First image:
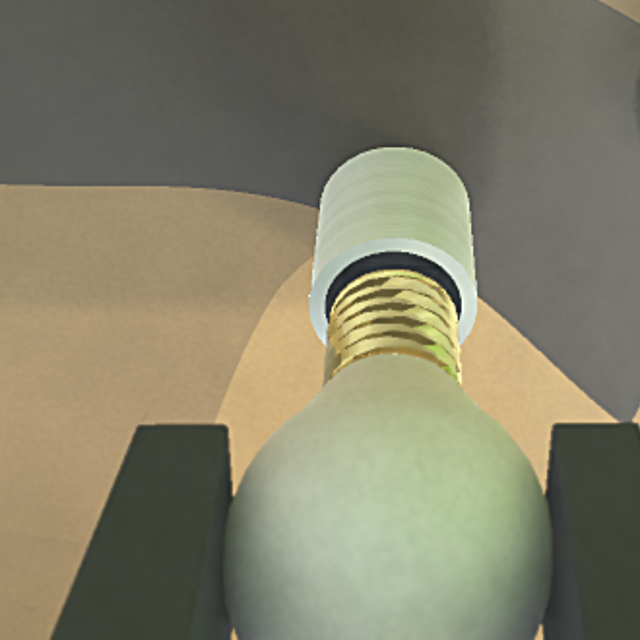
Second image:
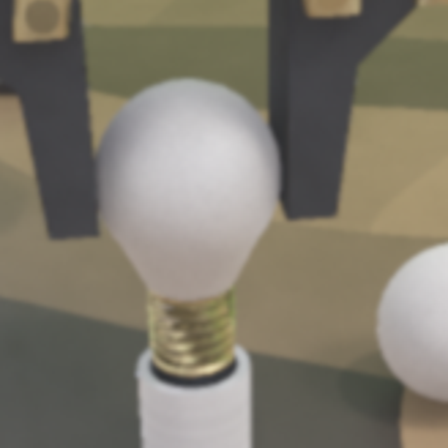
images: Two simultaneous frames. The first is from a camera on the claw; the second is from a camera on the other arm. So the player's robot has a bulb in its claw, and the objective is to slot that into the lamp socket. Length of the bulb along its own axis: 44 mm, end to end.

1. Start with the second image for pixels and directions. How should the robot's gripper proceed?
It's lined up and straight, so slide it straight in.
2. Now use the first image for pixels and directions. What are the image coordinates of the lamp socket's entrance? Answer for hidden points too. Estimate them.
[393, 307]
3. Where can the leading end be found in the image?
[393, 318]
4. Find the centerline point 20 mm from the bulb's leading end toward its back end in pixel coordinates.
[391, 455]
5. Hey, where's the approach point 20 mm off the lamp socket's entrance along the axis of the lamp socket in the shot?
[391, 441]
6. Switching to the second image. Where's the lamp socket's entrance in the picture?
[193, 364]
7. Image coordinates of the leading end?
[193, 354]
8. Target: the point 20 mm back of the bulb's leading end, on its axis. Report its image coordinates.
[189, 243]
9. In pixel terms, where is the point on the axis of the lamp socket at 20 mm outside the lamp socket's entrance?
[189, 254]
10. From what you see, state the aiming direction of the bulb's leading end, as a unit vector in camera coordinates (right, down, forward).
[0.07, 0.80, 0.60]
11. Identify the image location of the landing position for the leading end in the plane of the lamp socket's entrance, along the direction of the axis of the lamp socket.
[193, 364]
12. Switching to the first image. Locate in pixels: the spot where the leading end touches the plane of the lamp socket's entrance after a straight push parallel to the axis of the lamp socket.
[393, 307]
